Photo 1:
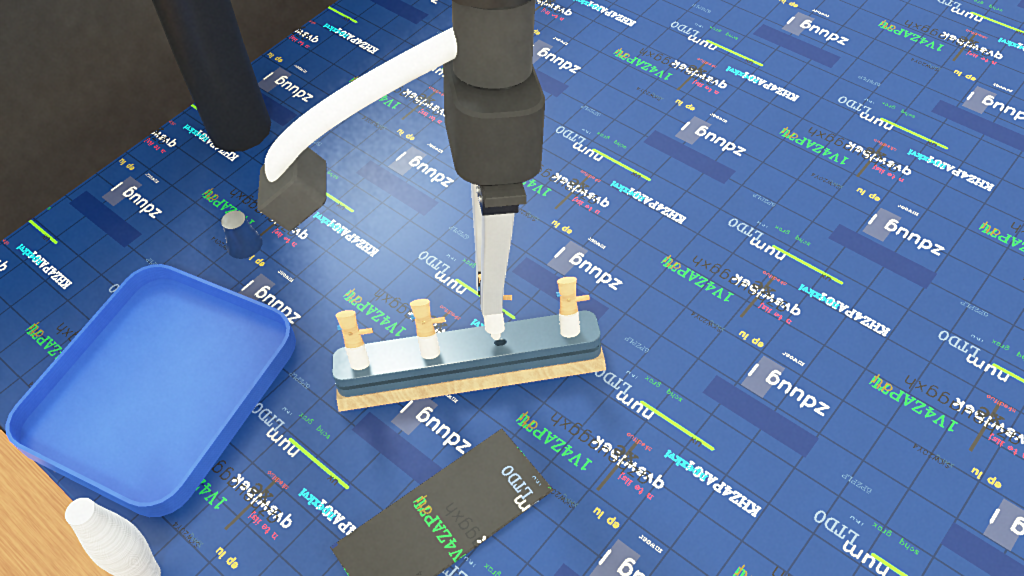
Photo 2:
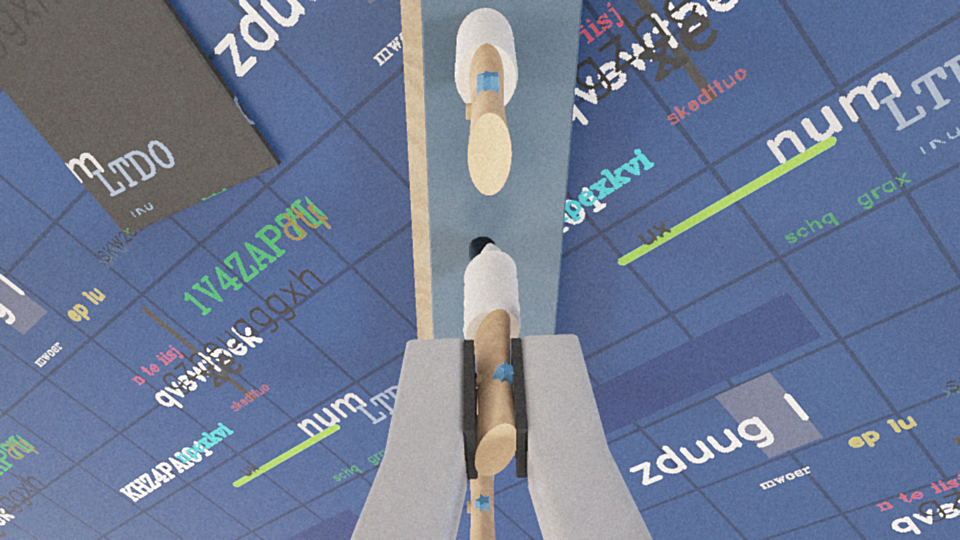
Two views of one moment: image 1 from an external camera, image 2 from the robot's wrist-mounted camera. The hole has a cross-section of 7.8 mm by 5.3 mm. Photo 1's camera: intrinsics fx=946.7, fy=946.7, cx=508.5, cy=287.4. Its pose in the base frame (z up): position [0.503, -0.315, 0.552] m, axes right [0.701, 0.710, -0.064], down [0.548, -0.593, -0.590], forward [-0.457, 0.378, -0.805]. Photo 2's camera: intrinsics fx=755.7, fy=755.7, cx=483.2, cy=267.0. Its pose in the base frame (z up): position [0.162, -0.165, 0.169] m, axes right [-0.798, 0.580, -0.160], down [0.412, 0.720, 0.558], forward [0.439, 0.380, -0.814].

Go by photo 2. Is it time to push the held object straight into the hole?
No. Roll the held object 16 deg anticlockwise, as seen from its back end. Move the held object 1.5 mm to the left and 2.2 mm further from the camera. Then guide it straight in.
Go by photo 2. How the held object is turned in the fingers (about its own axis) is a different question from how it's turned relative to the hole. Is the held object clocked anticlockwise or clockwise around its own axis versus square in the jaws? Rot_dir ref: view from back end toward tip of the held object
Clockwise
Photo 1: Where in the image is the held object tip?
x=496, y=339
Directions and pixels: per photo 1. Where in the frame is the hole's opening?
x=500, y=342
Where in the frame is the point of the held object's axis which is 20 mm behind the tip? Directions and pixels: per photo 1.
x=493, y=317
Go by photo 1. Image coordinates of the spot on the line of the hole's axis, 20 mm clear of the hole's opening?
x=497, y=321
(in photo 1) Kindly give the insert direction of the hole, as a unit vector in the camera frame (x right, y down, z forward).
[0.09, 0.72, 0.69]
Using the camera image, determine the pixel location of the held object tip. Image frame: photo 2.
x=489, y=248
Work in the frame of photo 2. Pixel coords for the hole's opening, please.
x=482, y=252
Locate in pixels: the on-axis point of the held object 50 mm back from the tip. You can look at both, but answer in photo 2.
x=495, y=417
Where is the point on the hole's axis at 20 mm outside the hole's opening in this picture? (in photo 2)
x=483, y=307
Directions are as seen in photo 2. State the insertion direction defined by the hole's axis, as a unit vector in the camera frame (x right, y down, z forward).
[-0.01, -0.57, 0.82]
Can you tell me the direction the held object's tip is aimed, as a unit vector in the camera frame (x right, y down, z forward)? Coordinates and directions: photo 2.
[-0.01, -0.57, 0.82]
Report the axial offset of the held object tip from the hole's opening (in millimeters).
2.0 mm
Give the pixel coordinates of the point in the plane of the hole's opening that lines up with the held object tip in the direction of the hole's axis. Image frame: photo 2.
x=489, y=243
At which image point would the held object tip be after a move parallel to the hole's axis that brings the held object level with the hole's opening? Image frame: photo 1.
x=496, y=341
